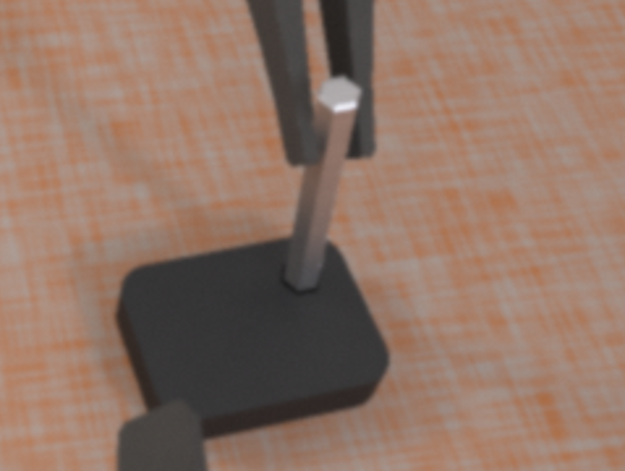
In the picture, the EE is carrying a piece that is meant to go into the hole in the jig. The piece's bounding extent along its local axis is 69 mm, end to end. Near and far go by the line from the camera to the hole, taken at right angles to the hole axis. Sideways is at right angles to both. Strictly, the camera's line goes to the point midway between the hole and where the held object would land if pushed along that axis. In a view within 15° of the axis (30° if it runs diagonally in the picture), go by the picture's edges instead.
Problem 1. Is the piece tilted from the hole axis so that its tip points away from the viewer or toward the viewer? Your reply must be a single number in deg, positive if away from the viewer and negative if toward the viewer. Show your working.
If it were straight, the piece would be seen about 36° from end-on
It's seen about 31° from end-on
Its top leans 36 - 31 = 5° toward the viewer, so its tip points away from the viewer
So: 5
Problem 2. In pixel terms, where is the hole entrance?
(300, 277)
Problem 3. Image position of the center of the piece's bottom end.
(301, 276)
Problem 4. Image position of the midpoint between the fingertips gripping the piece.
(331, 162)
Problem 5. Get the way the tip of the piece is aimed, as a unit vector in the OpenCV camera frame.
[0.09, 0.57, 0.82]
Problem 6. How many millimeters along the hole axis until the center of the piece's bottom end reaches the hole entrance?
0.6 mm
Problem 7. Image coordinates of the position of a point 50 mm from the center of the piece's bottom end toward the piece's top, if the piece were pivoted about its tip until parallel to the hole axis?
(355, 144)
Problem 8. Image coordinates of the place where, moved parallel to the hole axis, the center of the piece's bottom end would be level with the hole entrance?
(301, 277)
